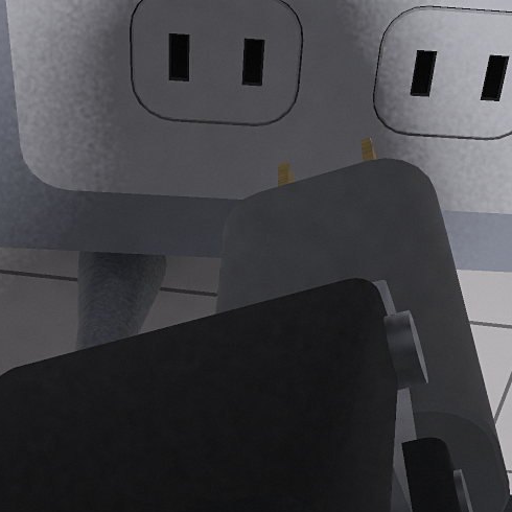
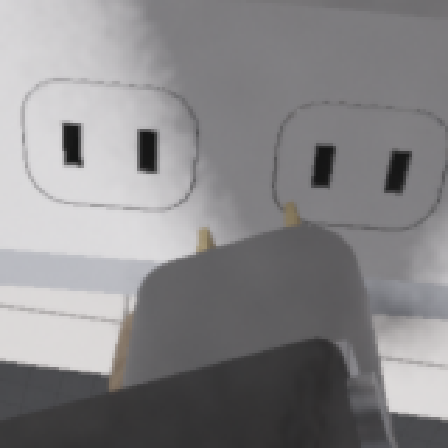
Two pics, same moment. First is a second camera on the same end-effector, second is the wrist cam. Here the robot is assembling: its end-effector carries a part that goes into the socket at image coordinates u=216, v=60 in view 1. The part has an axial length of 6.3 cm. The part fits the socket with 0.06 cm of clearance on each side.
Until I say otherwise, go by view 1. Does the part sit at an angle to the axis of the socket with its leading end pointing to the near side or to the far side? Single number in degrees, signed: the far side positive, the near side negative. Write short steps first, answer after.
If it were straight, the part would be seen about 27° from end-on
It's seen about 30° from end-on
Its back end leans 30 - 27 = 3° to the far side, so its leading end points to the near side
=> -3

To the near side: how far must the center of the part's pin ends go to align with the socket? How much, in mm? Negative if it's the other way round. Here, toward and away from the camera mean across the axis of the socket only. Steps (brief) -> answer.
View 1: leading end at (329, 167), socket at (216, 60)
View 2: leading end at (252, 232), socket at (360, 169)
Let g be the gap along the axis, d the offset away from view 1's camera, and s the offset to the right in view 1
s ≈ 17.6 mm
In view 1 it looks 13.4 mm out along the axis: 0.35 g + 0.93 d - 0.15 s = 13.4
In view 2 it looks 6.5 mm out along the axis: 0.5 g - 0.85 d - 0.14 s = 6.5
Solving: g = 28.8 mm, d = 6.4 mm
=> 6.4

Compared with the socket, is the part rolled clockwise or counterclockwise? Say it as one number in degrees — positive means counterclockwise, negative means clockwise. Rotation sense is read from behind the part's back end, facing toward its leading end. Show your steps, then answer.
Across its leading end, its midline runs from (284, 180) to (375, 154)
Matched to the socket, that would run from (282, 164) to (376, 170)
So it's rolled about 23° counterclockwise
=> 23

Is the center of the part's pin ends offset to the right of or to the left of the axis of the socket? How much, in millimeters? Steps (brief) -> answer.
Leading end at (329, 167), socket at (216, 60)
Gap along the axis ≈ 29.1 mm
Pushed straight in, it lands at (318, 92)
Its miss has a component of 101.2 px right
Scale that way ≈ 5.76 px/mm
Offset = 101.2 / 5.76 = 17.6 mm
=> 17.6 mm right

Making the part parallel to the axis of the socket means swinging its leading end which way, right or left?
left

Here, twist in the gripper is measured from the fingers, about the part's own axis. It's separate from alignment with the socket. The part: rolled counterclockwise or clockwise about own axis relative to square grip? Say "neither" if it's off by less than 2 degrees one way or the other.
neither

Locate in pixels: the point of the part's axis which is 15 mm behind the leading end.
(334, 222)

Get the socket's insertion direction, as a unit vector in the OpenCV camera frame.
[-0.04, -0.57, 0.82]

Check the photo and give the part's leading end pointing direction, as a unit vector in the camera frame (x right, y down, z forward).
[-0.01, -0.62, 0.79]

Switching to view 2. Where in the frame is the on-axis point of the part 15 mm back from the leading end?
(253, 290)

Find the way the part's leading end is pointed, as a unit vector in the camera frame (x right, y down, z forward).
[-0.01, -0.62, 0.79]

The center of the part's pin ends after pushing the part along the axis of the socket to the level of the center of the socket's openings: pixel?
(256, 135)

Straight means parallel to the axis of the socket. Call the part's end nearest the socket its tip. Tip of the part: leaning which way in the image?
Left

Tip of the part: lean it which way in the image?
Right

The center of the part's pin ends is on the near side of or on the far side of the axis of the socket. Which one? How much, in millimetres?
7.5 mm to the near side
